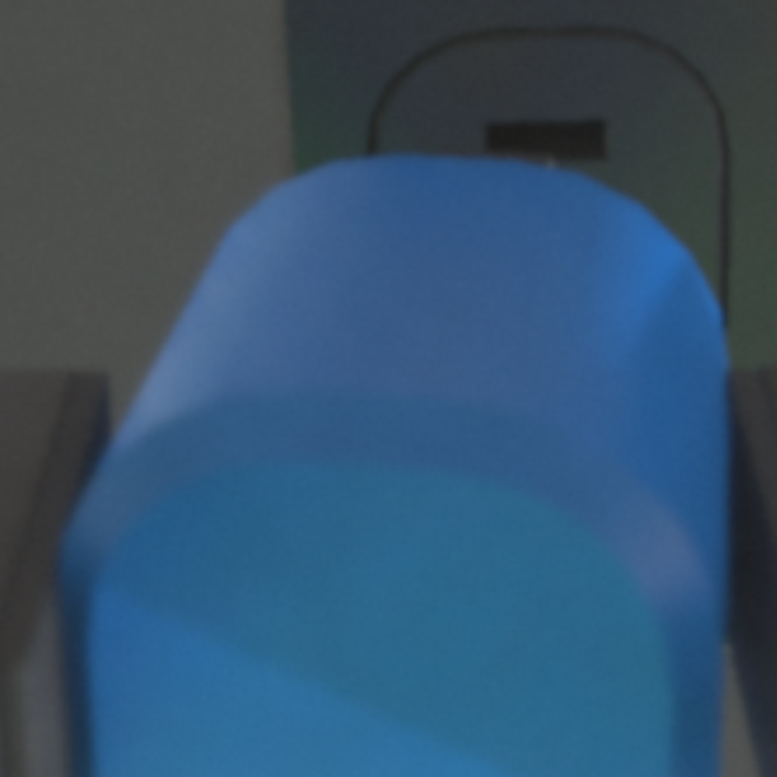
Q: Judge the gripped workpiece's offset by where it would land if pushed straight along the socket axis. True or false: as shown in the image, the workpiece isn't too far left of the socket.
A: False
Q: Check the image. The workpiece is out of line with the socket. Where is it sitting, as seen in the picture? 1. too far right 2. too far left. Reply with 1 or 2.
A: 2
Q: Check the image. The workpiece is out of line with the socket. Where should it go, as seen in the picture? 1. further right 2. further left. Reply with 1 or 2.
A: 1
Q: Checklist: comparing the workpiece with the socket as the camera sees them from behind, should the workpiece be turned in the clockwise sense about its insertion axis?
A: No
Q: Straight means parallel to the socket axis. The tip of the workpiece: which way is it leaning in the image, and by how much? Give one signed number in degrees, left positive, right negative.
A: -6°
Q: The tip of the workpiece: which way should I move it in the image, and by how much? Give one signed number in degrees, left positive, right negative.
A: 6°
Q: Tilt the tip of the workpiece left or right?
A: Left
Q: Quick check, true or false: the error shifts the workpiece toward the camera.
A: True
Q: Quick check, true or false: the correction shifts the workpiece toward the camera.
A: False
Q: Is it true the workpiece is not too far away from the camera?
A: Yes
